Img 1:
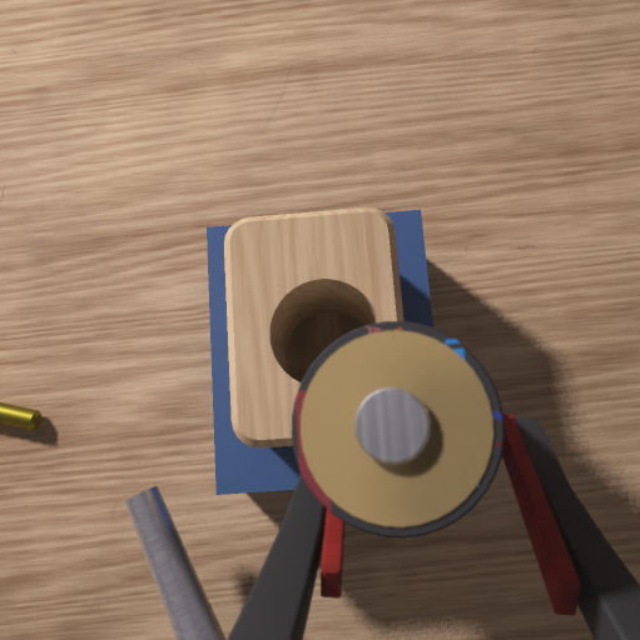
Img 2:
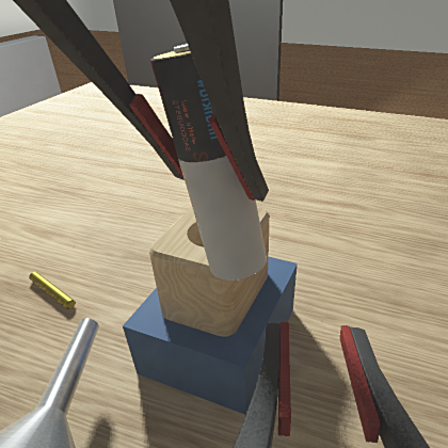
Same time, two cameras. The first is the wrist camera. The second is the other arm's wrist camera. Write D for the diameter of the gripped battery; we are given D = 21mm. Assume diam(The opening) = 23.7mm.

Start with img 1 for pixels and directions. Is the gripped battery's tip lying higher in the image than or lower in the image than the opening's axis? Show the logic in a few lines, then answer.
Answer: Leading end at (441,435), opening at (324,332)
Gap along the axis ≈ 6.0 mm
Pushed straight in, it lands at (437,435)
Its miss has a component of 103.2 px toward the bottom of the picture
Scale that way ≈ 4.78 px/mm
Offset = 103.2 / 4.78 = 21.6 mm
So: lower
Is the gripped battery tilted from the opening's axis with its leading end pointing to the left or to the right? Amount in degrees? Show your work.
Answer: Leading end at (441,435)
50 mm back along its center line: (415,429)
If it were straight, that would be at (495,431)
The difference has a component of 79.0 px to the left
At about 8.08 px/mm, that's 79.0 / 8.08 = 9.8 mm
Its top leans asin(9.8 / 50) = 11° that way, so its leading end points to the right
So: right, 11 deg
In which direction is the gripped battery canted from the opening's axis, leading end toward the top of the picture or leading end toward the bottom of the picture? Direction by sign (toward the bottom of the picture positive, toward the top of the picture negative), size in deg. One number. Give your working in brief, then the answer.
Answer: Leading end at (441,435)
50 mm back along its center line: (415,429)
If it were straight, that would be at (495,431)
The difference has a component of 1.3 px toward the top of the picture
At about 8.14 px/mm, that's 1.3 / 8.14 = 0.2 mm
Its top leans asin(0.2 / 50) = 0° that way
So: 0
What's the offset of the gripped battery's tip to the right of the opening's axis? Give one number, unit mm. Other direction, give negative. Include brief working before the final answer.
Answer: Leading end at (441,435), opening at (324,332)
Gap along the axis ≈ 6.0 mm
Pushed straight in, it lands at (437,435)
Its miss has a component of 111.1 px to the right
Scale that way ≈ 4.79 px/mm
Offset = 111.1 / 4.79 = 23.2 mm
So: 23.2
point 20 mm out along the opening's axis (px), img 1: (320,315)
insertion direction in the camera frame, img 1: [0.05, 0.20, 0.98]
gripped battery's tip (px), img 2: (238,263)
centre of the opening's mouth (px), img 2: (214,231)
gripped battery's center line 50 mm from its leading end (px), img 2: (205,125)
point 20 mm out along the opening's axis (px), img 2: (211,190)
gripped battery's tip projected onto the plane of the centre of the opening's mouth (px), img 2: (238,276)
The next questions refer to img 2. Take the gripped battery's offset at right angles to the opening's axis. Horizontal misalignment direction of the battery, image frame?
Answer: right
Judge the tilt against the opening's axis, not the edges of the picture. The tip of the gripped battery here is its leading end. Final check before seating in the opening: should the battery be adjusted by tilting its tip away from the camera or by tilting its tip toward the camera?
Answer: It should be adjusted by tilting its tip 6° away from the camera.
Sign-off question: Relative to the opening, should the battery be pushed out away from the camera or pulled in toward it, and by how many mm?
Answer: Out away from the camera, 30.5 mm
